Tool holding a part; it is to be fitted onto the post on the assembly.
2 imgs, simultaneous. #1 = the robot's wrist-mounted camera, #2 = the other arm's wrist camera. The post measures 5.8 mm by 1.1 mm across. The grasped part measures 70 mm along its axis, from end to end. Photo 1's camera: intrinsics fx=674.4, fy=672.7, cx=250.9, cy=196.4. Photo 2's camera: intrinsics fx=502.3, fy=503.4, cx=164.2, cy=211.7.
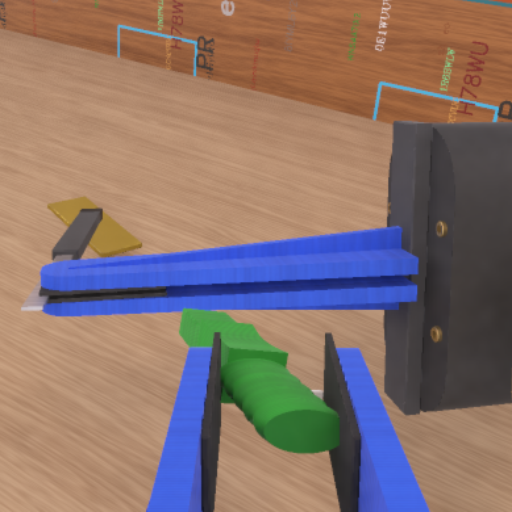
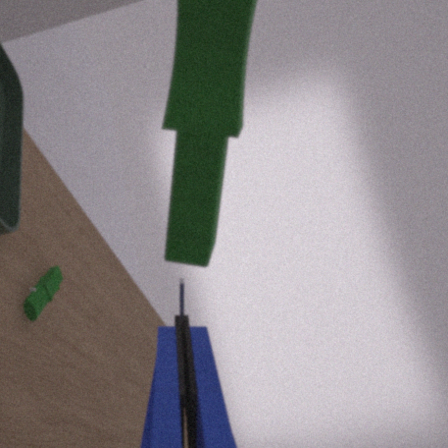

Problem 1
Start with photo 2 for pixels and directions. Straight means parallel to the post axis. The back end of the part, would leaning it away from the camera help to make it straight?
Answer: Yes

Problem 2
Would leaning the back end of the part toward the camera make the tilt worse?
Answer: Yes

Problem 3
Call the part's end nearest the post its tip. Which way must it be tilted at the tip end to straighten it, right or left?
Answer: right

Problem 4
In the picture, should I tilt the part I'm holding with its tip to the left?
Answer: No

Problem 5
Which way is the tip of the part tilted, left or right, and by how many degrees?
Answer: Left, 5 degrees

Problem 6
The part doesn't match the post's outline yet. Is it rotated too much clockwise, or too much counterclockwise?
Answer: It's rotated too much clockwise.

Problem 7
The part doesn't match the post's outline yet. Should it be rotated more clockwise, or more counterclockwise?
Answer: It should be rotated more counterclockwise.

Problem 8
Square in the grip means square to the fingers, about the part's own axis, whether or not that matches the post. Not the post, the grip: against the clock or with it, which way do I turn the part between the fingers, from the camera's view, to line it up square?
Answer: against

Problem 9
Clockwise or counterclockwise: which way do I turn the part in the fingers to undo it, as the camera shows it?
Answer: counterclockwise

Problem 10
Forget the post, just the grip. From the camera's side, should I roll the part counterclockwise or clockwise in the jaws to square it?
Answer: counterclockwise

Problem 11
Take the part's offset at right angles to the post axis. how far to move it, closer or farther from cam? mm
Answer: farther, 46.0 mm

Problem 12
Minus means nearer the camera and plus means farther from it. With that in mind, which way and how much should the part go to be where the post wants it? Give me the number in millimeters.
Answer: +46.0 mm

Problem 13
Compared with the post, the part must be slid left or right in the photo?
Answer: Left
